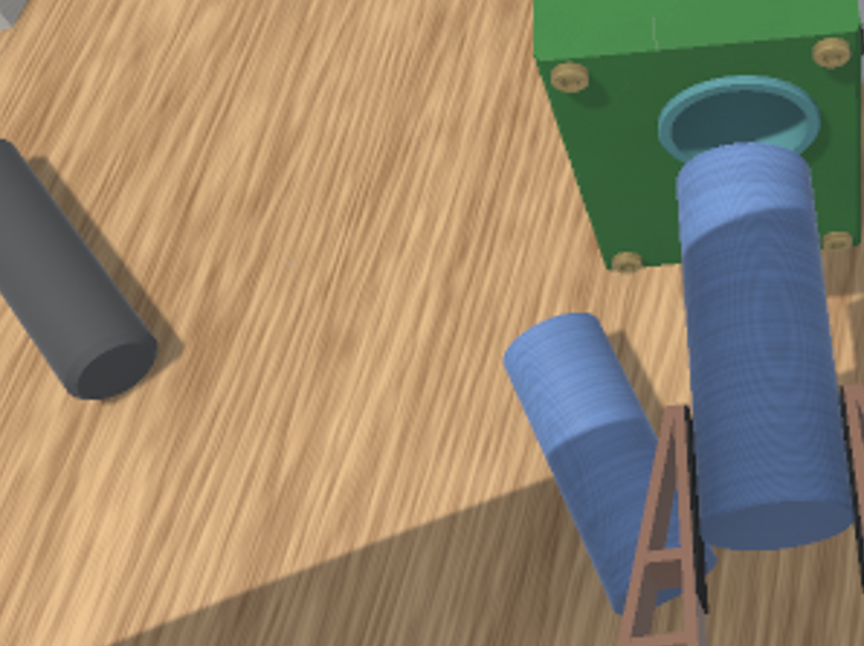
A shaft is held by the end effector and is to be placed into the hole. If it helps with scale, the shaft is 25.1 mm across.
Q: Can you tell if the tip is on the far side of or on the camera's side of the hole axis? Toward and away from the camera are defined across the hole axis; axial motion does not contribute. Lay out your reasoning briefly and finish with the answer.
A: Tip at (743, 179), hole at (740, 130)
Gap along the axis ≈ 12.3 mm
Pushed straight in, it lands at (739, 125)
Its miss has a component of 5.4 px towards the camera
Scale that way ≈ 2.9 px/mm
Offset = 5.4 / 2.9 = 1.9 mm
Answer: Camera's side
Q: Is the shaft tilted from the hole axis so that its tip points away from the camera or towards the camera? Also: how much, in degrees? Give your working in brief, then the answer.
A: If it were straight, the shaft would be seen about 58° from end-on
It's seen about 58° from end-on
Its back end leans 58 - 58 = 0°
Answer: 0°
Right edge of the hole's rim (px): (808, 124)
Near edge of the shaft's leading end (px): (740, 143)
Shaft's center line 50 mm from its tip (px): (768, 431)
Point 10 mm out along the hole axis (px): (743, 174)
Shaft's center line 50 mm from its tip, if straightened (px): (765, 431)
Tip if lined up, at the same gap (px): (744, 184)
